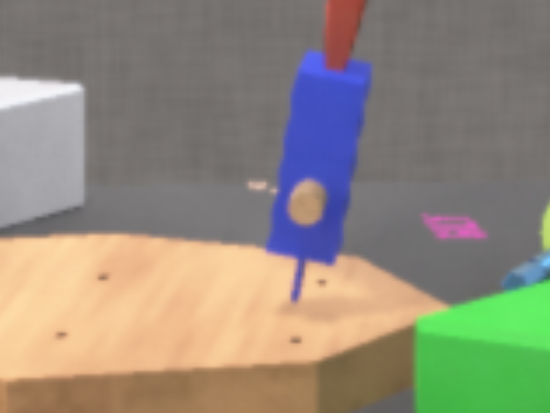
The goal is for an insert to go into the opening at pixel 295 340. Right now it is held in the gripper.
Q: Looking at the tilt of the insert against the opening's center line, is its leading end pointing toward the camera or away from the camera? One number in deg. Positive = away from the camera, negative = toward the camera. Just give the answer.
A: +10

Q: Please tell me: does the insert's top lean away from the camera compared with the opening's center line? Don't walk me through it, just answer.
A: no

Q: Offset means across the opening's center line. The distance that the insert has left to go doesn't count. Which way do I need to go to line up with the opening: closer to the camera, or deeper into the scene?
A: Closer to the camera.

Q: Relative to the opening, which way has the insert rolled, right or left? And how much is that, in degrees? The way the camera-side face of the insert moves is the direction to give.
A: Unclear from this view: somewhere between 21° left and 34° right. A closer look or another angle would help.

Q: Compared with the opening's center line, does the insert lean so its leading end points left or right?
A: left

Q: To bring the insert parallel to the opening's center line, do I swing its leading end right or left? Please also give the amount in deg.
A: right, 9°
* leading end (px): (295, 297)
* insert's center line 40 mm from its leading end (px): (342, 26)
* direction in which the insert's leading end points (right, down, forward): [-0.18, 0.89, 0.42]
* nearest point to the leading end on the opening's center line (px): (295, 327)
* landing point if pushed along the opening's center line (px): (295, 310)
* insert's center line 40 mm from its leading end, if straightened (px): (295, 11)
